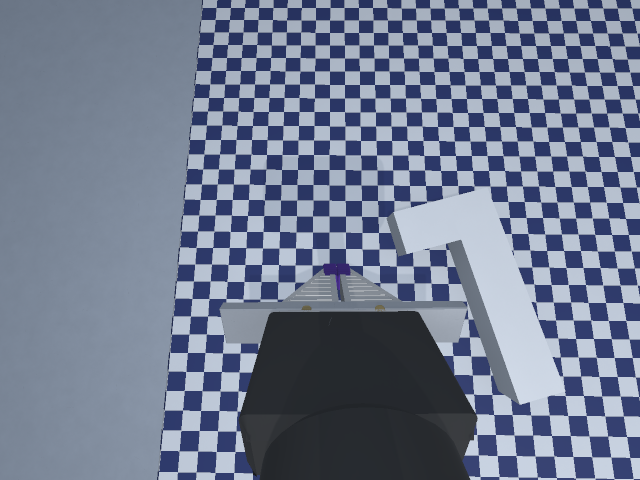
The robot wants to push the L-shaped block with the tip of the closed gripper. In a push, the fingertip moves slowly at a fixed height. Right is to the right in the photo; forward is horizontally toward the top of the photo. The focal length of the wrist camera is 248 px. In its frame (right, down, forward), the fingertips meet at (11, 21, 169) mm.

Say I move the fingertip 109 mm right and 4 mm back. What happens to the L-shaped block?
It slides along with almost no turn.

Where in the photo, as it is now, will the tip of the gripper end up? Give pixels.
(496, 276)

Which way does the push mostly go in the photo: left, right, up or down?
right

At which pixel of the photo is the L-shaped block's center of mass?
(476, 274)
